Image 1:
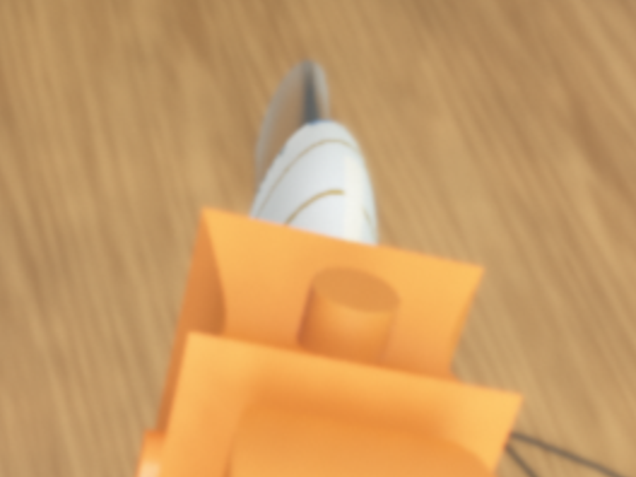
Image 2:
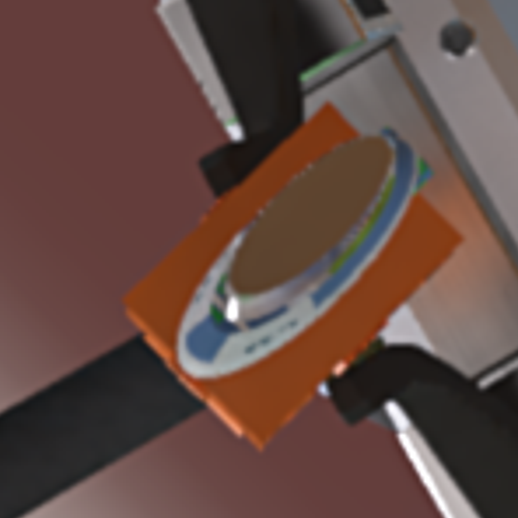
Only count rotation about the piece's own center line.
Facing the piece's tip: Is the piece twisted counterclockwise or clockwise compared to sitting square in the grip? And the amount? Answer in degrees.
14° counterclockwise

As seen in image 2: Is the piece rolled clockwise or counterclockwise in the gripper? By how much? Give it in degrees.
14° counterclockwise

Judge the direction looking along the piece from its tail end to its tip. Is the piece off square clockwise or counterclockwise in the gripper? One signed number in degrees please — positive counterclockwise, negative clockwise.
-14
